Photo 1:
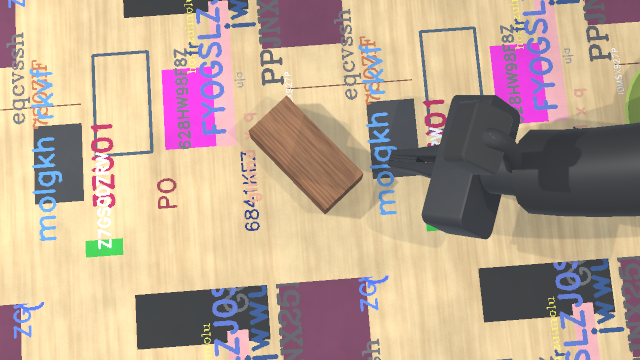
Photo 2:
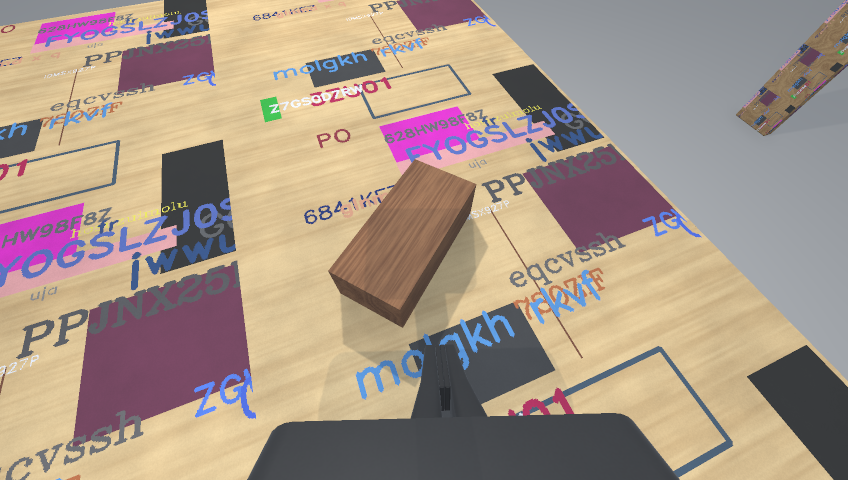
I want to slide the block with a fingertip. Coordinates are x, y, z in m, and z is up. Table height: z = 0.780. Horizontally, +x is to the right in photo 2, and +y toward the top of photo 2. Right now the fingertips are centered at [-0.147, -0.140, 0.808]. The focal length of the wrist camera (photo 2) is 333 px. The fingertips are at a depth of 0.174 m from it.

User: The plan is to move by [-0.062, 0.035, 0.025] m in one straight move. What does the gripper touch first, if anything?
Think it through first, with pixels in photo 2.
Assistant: Path of the gripper's tip: [439, 354] to [319, 273]
Height above the table: 0.028 m to 0.052 m
Nothing is in the way.
Answer: Nothing

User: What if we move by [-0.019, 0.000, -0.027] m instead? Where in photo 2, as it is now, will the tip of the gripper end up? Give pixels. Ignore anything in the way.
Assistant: [404, 365]

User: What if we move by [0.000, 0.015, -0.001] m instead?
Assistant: [439, 327]

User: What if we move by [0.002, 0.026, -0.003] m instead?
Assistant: [441, 309]

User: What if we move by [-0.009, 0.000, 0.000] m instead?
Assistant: [423, 354]

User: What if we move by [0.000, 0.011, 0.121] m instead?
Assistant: [462, 184]

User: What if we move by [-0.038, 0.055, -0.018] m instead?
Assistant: [378, 273]

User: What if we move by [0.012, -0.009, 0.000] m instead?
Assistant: [464, 374]
